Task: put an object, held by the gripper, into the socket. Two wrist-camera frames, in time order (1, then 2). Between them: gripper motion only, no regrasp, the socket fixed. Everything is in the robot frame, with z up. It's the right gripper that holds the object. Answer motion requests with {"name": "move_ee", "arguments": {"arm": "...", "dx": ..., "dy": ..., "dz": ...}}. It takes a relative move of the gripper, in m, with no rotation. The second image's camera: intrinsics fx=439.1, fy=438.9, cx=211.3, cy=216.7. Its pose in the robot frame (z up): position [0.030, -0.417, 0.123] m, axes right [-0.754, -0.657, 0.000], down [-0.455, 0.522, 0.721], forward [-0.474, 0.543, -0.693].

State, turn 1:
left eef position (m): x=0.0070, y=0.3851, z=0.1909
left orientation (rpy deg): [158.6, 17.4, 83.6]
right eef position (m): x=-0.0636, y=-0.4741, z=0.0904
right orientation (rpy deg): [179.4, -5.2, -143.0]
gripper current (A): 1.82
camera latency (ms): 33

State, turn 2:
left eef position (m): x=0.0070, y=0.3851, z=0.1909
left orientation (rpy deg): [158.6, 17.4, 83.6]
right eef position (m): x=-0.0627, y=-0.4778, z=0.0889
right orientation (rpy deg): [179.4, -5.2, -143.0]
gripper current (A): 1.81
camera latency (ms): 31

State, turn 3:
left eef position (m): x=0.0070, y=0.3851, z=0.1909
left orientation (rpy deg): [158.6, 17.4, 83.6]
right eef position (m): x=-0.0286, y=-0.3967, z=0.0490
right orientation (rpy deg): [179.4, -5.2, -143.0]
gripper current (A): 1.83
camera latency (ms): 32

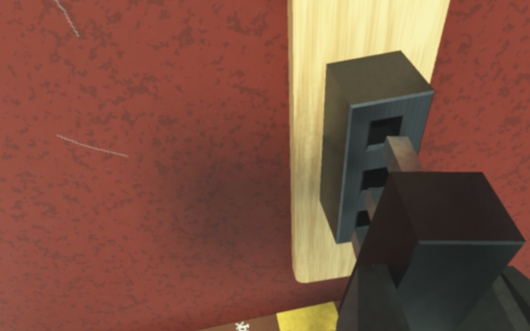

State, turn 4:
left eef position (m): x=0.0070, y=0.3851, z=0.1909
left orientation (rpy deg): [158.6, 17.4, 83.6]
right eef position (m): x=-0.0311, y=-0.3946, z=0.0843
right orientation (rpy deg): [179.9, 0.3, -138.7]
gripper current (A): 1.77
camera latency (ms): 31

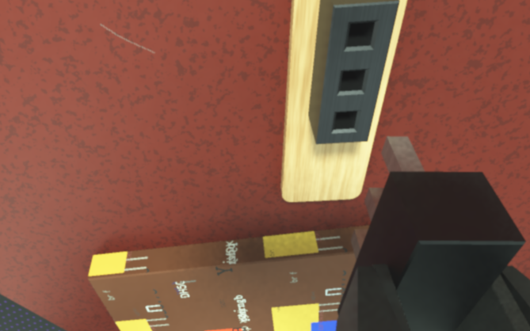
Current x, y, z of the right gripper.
x=-0.0311, y=-0.3946, z=0.0843

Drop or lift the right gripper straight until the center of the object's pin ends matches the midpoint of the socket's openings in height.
{"name": "move_ee", "arguments": {"arm": "right", "dx": 0.0000, "dy": 0.0000, "dz": -0.0401}}
